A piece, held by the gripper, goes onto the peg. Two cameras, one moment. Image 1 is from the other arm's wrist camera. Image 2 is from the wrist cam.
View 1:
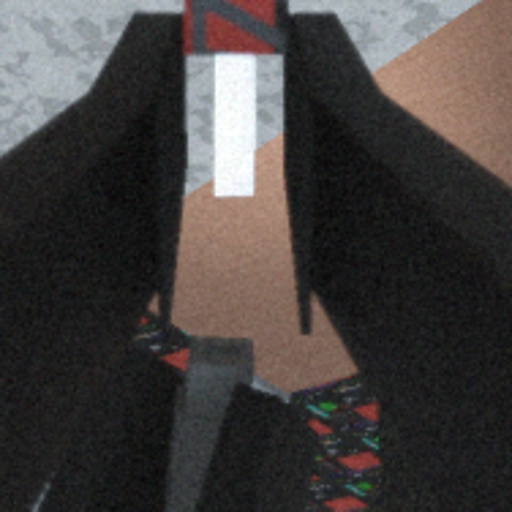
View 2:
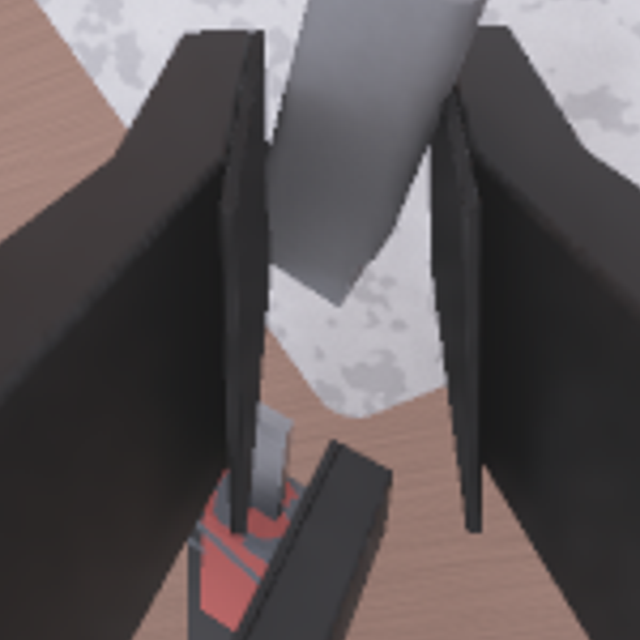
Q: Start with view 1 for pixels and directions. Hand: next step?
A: Tilt the piece's rear end 6° to the right, pivoting on its leading end. Shift the piece 1.6 mm to the right and 2.6 mm toward the viewer. Then guide it straight on.
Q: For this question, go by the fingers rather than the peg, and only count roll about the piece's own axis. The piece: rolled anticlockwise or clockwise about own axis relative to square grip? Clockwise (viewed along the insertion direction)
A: Clockwise
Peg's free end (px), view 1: [233, 191]
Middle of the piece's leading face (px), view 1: [222, 350]
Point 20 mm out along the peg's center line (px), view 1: [233, 313]
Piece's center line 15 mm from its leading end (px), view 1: [211, 430]
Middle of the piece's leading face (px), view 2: [310, 256]
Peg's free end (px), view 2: [268, 415]
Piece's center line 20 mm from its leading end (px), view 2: [349, 140]
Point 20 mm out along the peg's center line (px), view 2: [277, 320]
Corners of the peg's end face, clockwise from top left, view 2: [250, 395], [294, 421], [286, 434], [242, 408]
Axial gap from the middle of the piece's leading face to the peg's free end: 29.0 mm
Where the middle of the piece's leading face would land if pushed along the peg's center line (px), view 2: [293, 400]
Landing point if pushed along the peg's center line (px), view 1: [222, 180]
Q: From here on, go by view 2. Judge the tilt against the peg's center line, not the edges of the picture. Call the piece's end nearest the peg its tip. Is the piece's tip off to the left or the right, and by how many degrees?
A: The left, 6°
